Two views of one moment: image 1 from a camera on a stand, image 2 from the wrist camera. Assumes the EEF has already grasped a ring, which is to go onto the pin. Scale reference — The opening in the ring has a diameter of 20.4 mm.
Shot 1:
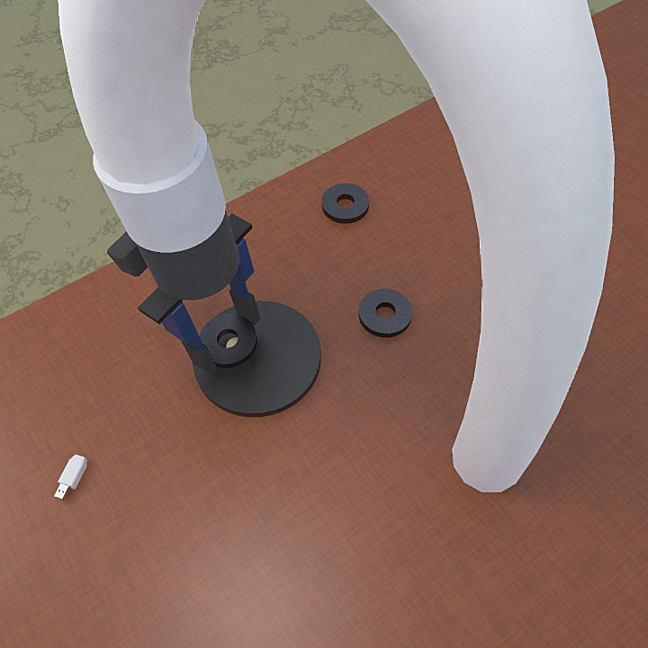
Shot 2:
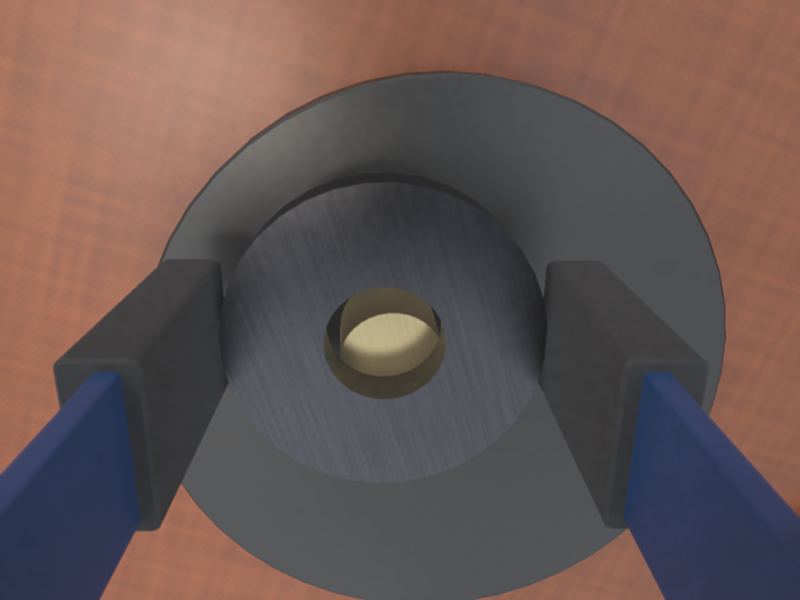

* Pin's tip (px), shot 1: (236, 346)
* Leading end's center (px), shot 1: (229, 342)
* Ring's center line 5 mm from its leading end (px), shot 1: (228, 340)
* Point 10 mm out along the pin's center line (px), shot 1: (234, 340)
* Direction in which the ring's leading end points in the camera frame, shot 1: [0.03, 0.51, 0.86]
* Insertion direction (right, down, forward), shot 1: [0.02, 0.52, 0.85]
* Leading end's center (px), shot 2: (383, 324)
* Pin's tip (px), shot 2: (392, 362)
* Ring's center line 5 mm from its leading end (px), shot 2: (384, 336)
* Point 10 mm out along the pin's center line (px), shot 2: (395, 388)
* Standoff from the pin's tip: 1 mm
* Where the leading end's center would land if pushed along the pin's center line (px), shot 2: (383, 323)
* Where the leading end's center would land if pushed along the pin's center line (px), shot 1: (229, 343)
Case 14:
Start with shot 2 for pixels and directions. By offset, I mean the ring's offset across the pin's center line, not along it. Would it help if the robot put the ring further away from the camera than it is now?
Yes
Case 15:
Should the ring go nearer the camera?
No
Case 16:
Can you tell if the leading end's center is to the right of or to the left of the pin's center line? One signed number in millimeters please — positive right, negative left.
-1
